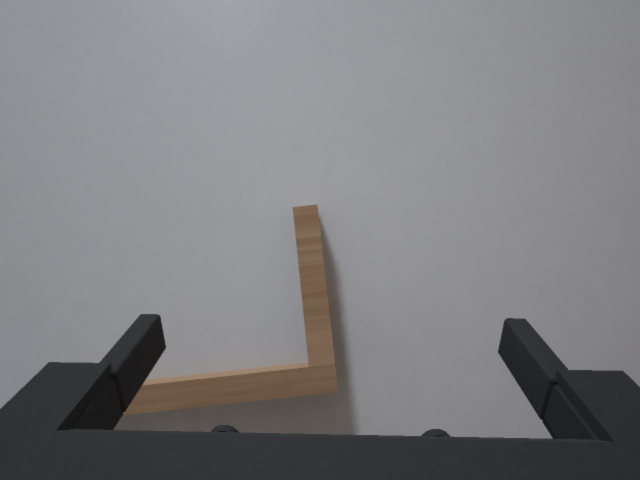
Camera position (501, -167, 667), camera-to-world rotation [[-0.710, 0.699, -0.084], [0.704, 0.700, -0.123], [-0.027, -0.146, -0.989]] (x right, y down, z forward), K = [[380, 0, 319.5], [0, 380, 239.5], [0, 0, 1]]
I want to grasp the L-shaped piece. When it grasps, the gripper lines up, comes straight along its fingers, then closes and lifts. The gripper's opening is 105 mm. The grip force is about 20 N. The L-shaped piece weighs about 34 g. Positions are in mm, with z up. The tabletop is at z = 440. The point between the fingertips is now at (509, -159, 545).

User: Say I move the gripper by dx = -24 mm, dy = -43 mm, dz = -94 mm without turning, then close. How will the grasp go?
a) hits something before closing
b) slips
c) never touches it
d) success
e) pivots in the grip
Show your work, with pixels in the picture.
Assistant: Open fingertips: (217, 233) and (399, 234)
Their height above the table: 11 mm
Way in: clear.
The fingers overlap it by 10 mm from their tips.
Width at the pads: 15 mm
Once gripped, the pads press on it head-on.
Weight: about 34 g
Center of mass: (243, 349)
The pads can hold that.
Answer: d

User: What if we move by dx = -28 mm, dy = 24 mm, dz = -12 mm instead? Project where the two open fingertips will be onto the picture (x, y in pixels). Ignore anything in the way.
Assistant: (286, 320) and (595, 324)

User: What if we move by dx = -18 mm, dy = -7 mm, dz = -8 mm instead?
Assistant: (201, 276) and (510, 279)

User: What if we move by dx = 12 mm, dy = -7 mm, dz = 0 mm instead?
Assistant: (120, 341) and (456, 345)
